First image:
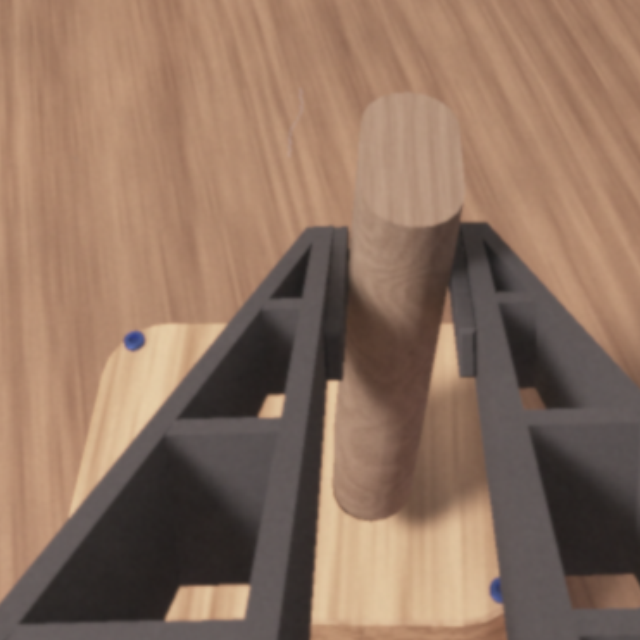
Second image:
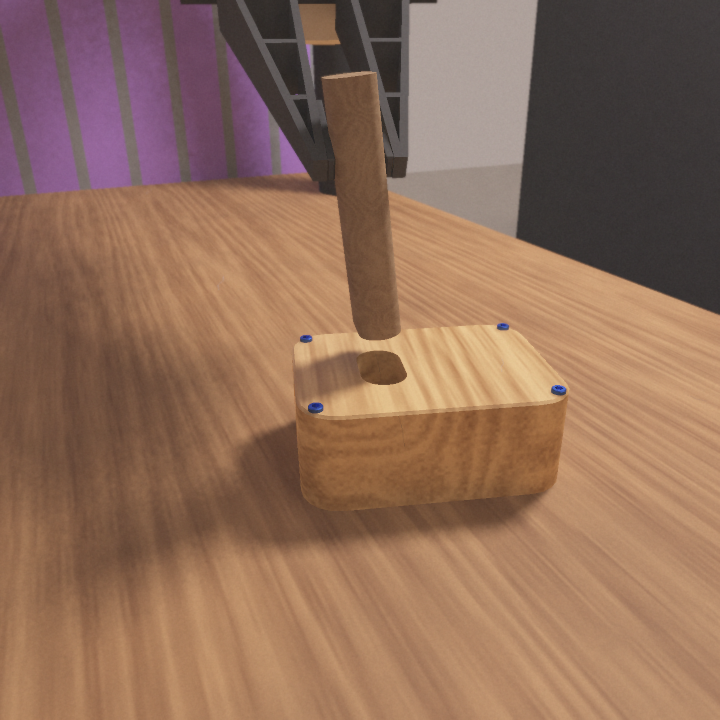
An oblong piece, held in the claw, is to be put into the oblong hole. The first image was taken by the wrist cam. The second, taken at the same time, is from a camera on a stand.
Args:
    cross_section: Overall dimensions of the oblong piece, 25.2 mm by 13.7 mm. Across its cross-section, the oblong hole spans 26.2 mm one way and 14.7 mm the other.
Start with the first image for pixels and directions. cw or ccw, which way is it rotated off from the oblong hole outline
ccw
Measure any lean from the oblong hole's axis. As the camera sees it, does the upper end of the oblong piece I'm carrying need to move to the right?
No
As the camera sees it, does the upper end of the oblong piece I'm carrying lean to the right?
Yes
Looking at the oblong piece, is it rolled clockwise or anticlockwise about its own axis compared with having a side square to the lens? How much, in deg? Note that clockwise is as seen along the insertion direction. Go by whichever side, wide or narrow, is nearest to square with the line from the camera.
7 deg anticlockwise
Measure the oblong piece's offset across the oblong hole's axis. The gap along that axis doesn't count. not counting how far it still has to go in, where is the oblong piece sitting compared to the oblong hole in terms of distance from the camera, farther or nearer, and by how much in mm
nearer, 6.6 mm
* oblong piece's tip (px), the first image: (372, 453)
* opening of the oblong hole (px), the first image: (372, 455)
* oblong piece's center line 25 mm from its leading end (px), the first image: (383, 371)
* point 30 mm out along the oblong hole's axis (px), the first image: (366, 363)
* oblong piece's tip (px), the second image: (376, 324)
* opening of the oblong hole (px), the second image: (381, 366)
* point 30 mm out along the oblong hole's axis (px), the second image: (381, 278)
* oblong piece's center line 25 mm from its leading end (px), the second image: (368, 251)
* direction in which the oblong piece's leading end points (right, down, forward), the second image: [0.11, 0.89, 0.44]
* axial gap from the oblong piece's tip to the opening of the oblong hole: 12.1 mm
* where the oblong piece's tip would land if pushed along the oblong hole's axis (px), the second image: (376, 358)
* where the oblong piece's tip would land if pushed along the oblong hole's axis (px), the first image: (374, 487)
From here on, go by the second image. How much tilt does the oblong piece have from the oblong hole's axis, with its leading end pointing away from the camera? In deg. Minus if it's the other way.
1
